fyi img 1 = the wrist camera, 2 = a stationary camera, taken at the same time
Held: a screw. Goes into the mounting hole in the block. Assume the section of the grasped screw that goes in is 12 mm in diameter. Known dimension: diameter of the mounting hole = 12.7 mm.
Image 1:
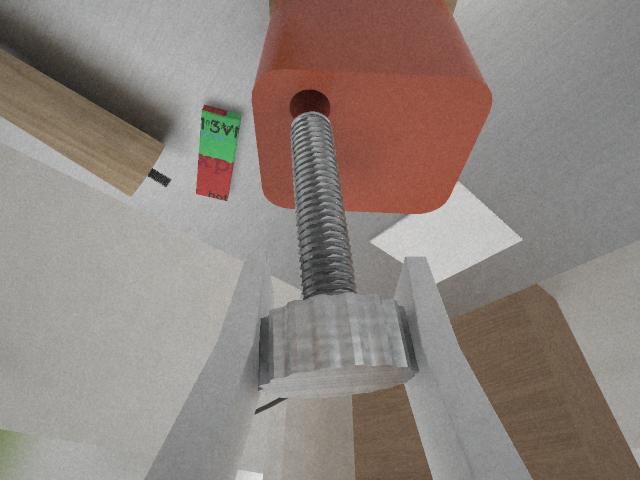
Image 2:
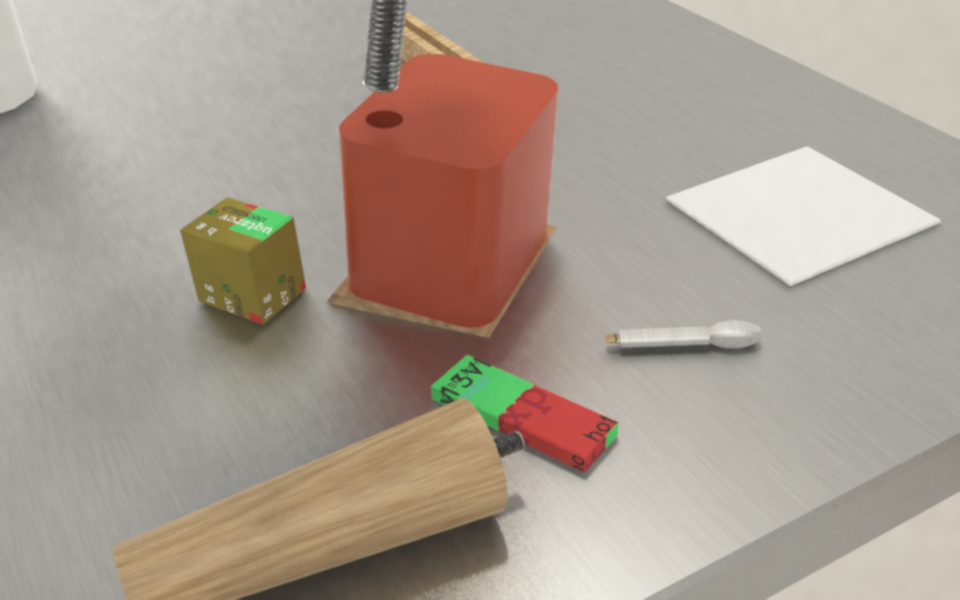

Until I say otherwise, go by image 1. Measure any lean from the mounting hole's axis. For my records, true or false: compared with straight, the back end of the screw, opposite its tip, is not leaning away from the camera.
False

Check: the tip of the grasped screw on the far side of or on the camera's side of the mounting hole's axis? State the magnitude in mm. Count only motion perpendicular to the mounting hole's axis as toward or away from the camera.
Camera's side, 1.5 mm

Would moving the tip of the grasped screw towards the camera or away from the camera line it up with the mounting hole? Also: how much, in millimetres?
Away, 1.5 mm

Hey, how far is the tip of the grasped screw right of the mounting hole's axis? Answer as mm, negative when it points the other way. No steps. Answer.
0.6

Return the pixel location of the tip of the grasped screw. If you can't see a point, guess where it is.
(310, 127)

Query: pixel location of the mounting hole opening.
(310, 108)

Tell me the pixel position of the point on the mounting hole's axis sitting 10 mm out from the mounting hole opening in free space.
(308, 128)

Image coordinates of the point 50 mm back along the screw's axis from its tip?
(328, 290)

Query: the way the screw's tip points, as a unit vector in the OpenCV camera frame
[-0.08, -0.84, 0.54]

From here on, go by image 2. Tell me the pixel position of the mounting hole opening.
(384, 119)

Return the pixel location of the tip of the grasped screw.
(380, 86)

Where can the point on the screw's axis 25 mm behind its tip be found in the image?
(387, 12)

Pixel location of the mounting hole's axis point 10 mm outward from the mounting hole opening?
(383, 92)

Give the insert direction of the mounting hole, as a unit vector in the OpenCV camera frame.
[-0.03, 0.78, 0.62]

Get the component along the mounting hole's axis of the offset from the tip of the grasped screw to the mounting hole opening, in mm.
11.7 mm

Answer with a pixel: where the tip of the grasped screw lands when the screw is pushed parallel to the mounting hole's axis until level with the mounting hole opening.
(381, 117)

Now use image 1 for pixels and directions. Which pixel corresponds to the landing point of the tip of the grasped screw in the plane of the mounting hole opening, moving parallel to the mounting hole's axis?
(312, 104)
